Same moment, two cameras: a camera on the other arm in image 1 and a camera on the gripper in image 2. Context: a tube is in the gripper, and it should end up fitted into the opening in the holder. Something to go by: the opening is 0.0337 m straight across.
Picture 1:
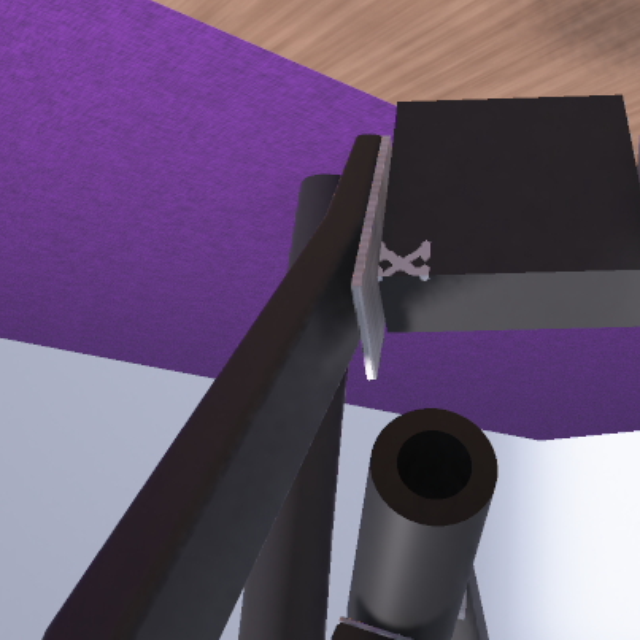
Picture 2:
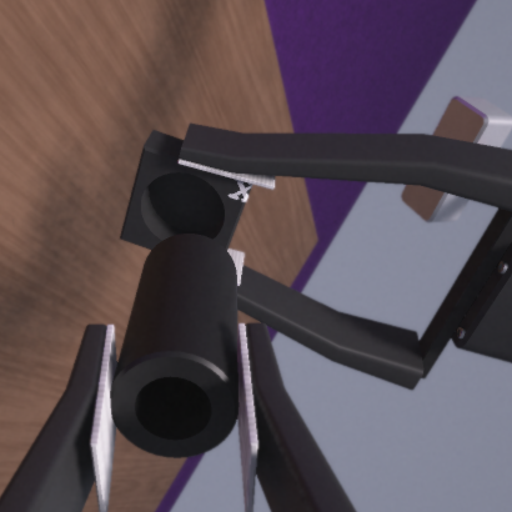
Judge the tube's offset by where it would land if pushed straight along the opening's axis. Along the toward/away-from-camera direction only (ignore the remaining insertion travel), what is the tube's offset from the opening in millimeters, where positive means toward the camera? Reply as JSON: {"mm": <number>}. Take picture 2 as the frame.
{"mm": 18.6}

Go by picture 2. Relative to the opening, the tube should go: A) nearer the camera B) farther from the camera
B

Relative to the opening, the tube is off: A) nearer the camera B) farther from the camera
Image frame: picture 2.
A

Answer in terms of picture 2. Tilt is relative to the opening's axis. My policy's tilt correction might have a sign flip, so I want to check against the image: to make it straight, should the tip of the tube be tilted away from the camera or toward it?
The tip should be tilted toward the camera.

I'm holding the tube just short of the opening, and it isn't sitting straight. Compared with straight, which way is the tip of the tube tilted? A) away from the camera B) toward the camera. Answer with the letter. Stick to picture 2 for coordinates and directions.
A

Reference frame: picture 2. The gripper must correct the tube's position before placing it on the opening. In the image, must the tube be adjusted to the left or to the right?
To the left

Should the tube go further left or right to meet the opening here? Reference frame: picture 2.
left

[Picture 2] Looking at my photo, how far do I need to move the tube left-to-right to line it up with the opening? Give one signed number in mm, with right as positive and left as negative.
-10.4 mm

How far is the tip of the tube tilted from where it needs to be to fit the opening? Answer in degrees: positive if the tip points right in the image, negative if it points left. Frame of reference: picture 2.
-4.9°
